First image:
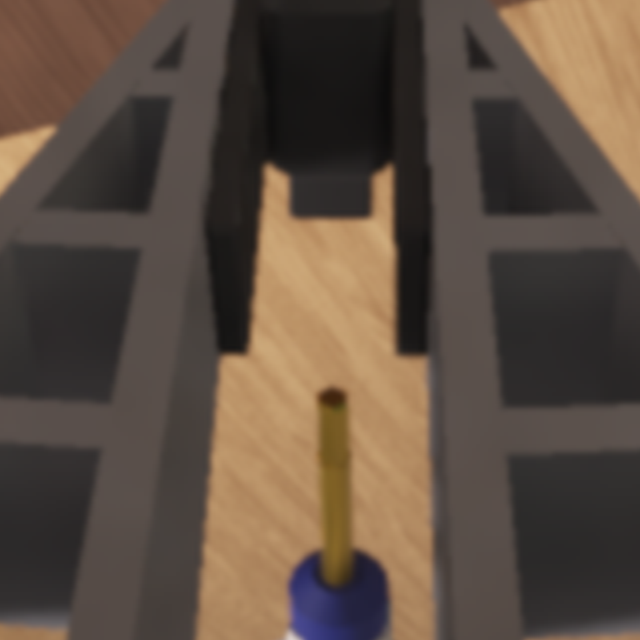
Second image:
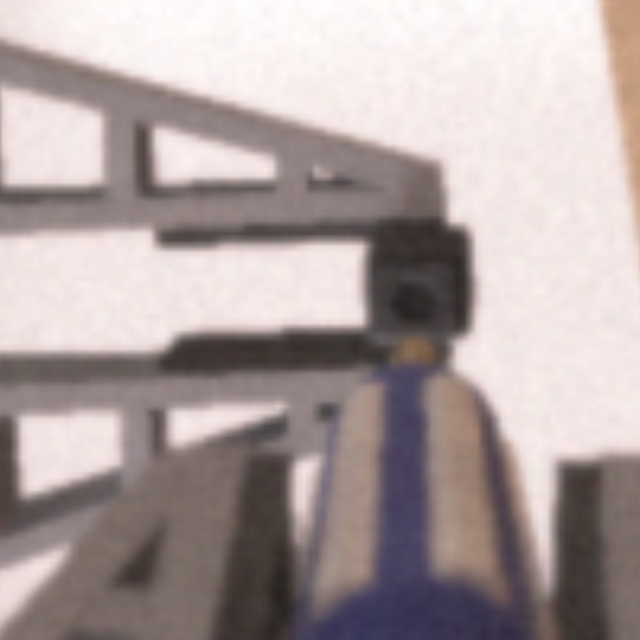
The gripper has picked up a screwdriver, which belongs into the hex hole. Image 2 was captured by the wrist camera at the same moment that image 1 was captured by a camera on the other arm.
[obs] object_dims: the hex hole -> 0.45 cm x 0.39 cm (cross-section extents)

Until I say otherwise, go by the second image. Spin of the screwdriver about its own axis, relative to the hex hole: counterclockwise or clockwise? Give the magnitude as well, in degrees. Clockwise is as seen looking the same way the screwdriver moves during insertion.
Unclear from this view: probably between 24° clockwise and 11° counterclockwise. A closer look or another angle would help.
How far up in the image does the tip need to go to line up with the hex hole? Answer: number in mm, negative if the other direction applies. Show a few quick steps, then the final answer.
Tip at [413, 357], hex hole at [415, 302]
Gap along the axis ≈ 29.0 mm
Pushed straight in, it lands at [425, 307]
Its miss has a component of 5.1 px down in the image
Scale that way ≈ 10.09 px/mm
Offset = 5.1 / 10.09 = 0.5 mm
Answer: 0.5
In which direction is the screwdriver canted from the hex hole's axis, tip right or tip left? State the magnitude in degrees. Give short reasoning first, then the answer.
Tip at [413, 357]
50 mm back along its center line: [415, 487]
If it were straight, that would be at [383, 488]
The difference has a component of 32.5 px right
At about 15.6 px/mm, that's 32.5 / 15.6 = 2.1 mm
Its back end leans asin(2.1 / 50) = 2° that way, so its tip points left
Answer: Left, 2°
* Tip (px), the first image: [332, 397]
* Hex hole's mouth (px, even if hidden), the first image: [332, 192]
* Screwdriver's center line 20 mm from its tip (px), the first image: [336, 506]
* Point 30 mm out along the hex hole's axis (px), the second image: [401, 353]
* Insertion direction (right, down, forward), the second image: [0.01, -0.10, 1.00]
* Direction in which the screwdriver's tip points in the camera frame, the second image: [-0.03, -0.10, 0.99]
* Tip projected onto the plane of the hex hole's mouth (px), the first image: [326, 185]
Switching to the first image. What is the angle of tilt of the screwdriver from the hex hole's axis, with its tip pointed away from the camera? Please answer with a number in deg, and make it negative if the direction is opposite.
-2
